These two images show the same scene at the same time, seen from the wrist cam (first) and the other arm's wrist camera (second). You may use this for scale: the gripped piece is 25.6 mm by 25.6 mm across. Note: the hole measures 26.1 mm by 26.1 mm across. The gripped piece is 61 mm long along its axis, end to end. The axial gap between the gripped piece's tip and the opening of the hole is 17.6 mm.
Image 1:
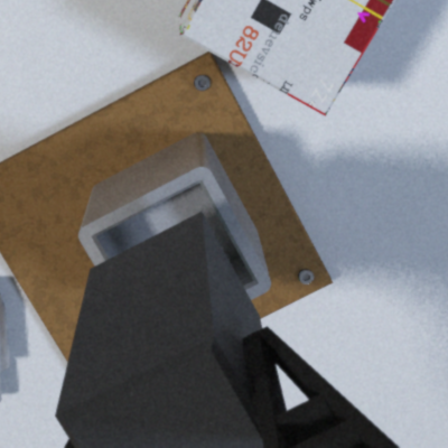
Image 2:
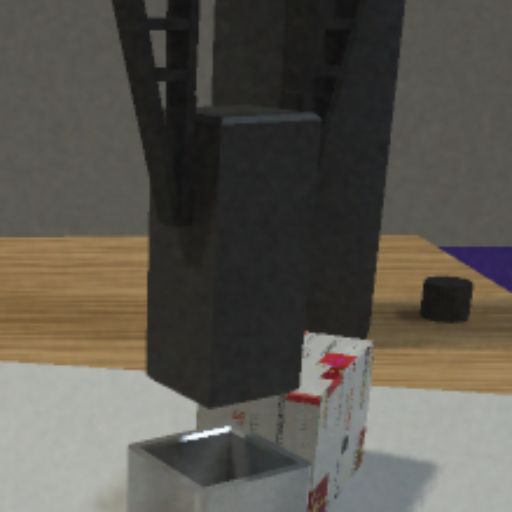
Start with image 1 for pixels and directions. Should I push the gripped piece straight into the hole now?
Yes. It's lined up and straight, so slide it straight in.
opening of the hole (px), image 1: (175, 260)
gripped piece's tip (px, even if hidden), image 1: (175, 290)
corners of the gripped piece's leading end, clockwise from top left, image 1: (98, 268), (199, 217), (251, 311), (152, 360)
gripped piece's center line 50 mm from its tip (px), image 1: (176, 413)
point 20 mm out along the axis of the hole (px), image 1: (175, 294)
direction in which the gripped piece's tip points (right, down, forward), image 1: [-0.02, -0.23, 0.97]
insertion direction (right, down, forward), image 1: [-0.02, -0.23, 0.97]
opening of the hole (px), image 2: (217, 454)
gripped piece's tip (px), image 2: (221, 386)
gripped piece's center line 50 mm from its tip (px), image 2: (232, 165)
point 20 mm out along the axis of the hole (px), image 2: (221, 376)
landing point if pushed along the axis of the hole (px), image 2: (217, 455)
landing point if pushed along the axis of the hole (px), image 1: (175, 260)
